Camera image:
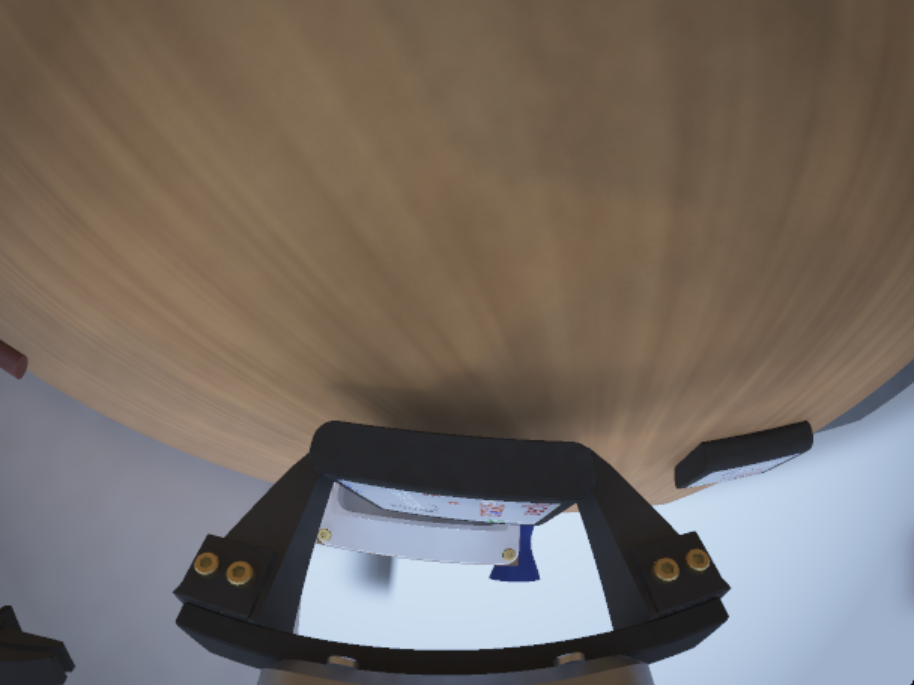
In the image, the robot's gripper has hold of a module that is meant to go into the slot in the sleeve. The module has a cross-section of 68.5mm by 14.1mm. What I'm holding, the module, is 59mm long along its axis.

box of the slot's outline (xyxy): [335, 474, 504, 526]

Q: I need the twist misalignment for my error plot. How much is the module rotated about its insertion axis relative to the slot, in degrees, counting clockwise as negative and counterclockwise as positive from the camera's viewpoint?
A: -3°

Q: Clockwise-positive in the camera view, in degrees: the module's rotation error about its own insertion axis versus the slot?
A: 3°
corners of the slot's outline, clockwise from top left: (340, 474), (504, 490), (502, 526), (335, 509)

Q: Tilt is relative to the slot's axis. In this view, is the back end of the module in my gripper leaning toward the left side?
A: Yes

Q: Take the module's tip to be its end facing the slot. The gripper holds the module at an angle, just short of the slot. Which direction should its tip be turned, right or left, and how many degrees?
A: Left, 6 degrees

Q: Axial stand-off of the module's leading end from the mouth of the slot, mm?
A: Can't tell exactly when looking along the axis: roughly 10 to 26 mm. A side view would settle it.

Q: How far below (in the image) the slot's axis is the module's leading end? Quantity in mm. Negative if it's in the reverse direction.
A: 1
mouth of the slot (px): (419, 502)
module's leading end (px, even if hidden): (460, 502)
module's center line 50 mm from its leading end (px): (449, 471)
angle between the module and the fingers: 58°

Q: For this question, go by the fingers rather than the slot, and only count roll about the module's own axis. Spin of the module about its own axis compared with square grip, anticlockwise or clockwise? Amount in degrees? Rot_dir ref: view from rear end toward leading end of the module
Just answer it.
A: clockwise, 8°
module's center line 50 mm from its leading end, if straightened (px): (470, 488)
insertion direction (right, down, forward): [-0.01, 0.51, 0.86]

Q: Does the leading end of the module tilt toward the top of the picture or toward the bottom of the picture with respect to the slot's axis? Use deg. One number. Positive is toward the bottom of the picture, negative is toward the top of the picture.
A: 5

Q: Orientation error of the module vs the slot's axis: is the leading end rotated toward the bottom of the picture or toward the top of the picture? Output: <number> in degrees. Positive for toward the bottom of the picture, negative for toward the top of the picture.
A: 5
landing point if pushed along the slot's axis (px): (458, 504)
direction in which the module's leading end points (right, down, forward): [0.09, 0.58, 0.81]
